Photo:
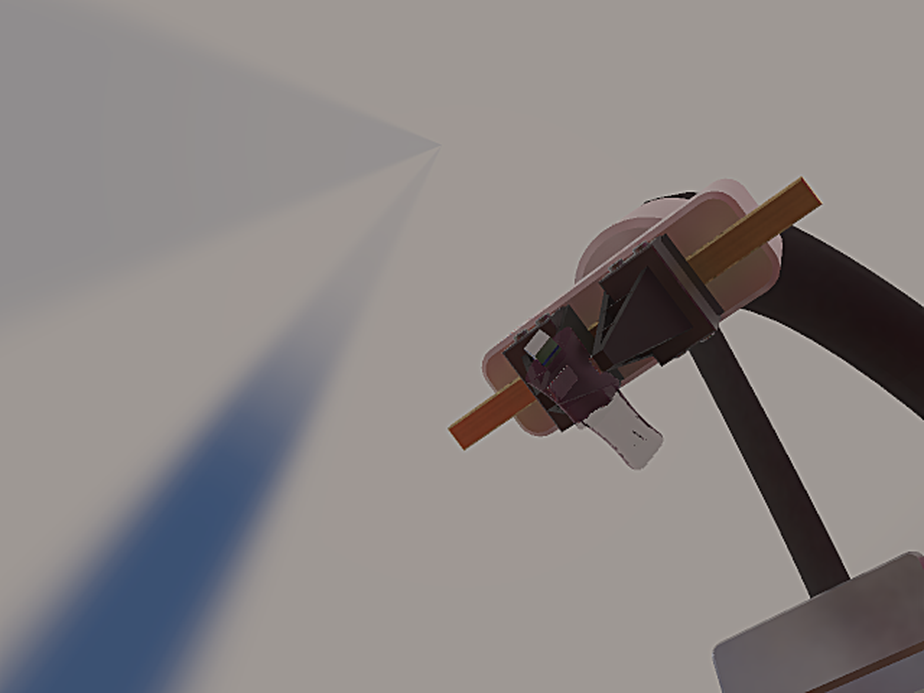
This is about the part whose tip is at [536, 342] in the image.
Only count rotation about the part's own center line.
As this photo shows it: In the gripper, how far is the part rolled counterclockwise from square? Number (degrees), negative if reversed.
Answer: 27.0

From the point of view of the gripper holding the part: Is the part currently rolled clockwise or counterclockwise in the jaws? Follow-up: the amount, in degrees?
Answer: 27.0 degrees clockwise

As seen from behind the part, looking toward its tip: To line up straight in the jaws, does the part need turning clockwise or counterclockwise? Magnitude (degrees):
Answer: 27.0 degrees counterclockwise

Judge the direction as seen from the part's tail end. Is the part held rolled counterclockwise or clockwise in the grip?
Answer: Clockwise
